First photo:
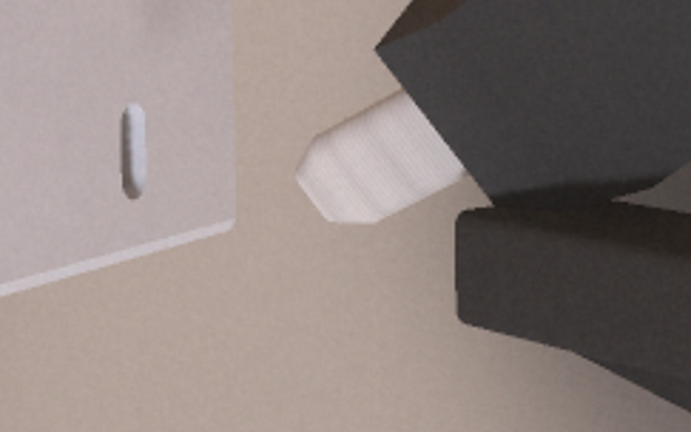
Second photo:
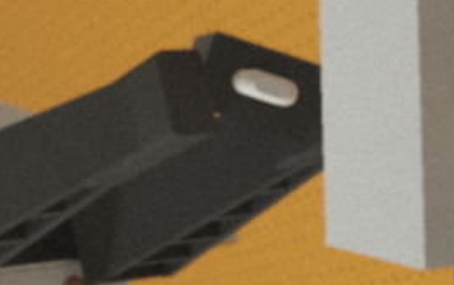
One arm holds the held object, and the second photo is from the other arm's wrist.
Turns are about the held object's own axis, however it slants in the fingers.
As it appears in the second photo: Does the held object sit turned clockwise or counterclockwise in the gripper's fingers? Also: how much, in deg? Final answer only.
22 deg clockwise

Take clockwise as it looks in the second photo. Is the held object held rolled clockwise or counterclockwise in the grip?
clockwise
